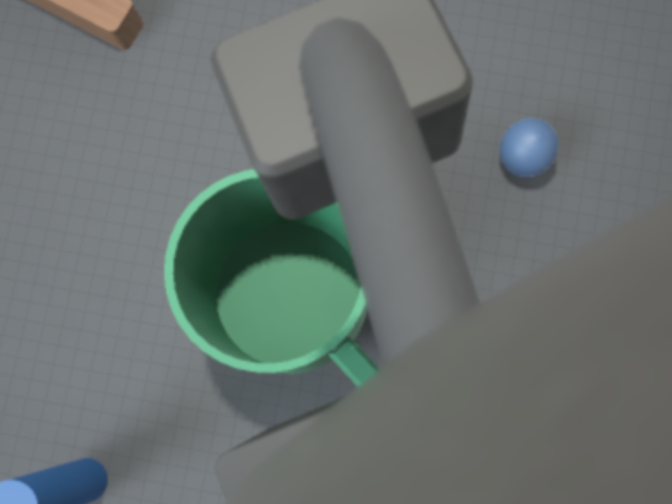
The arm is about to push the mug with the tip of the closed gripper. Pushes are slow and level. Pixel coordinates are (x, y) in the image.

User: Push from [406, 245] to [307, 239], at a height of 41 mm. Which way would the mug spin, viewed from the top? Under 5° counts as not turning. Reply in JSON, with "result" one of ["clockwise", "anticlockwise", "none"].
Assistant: {"result": "anticlockwise"}
